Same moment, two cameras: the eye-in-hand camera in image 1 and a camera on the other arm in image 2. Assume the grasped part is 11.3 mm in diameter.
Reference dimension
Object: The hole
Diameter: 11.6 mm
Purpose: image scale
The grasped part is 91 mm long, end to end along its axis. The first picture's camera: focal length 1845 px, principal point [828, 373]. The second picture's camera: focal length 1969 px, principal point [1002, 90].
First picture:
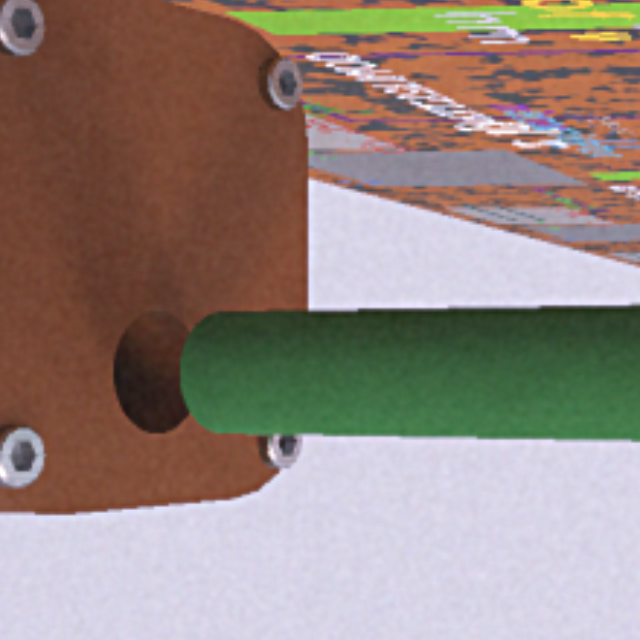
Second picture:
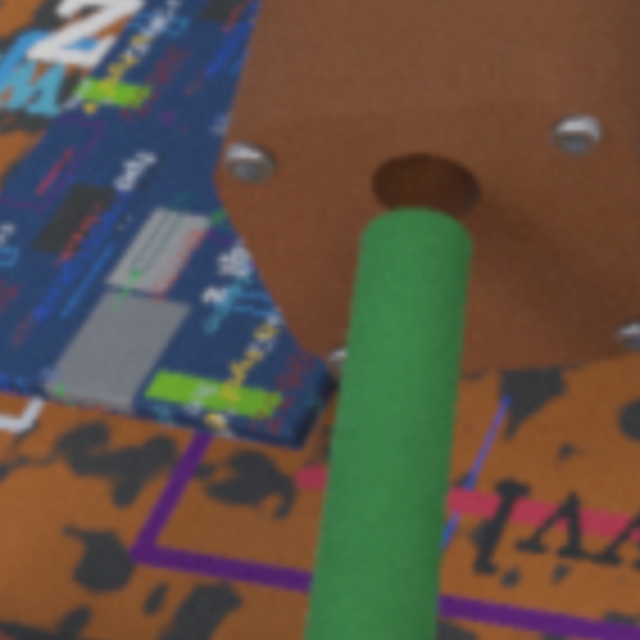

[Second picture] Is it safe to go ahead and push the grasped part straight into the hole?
Yes. It's lined up and straight, so guide it straight in.
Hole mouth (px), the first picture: [158, 372]
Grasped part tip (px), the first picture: [224, 372]
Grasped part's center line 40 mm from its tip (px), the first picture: [596, 373]
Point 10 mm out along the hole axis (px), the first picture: [244, 372]
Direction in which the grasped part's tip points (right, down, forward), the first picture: [-0.91, 0.00, 0.41]
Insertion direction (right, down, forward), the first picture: [-0.93, 0.00, 0.38]
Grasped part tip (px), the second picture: [417, 243]
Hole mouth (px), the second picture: [426, 188]
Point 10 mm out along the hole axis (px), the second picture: [414, 259]
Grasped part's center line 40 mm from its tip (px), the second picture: [377, 576]
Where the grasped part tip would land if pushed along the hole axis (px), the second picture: [426, 188]
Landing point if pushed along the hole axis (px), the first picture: [158, 372]
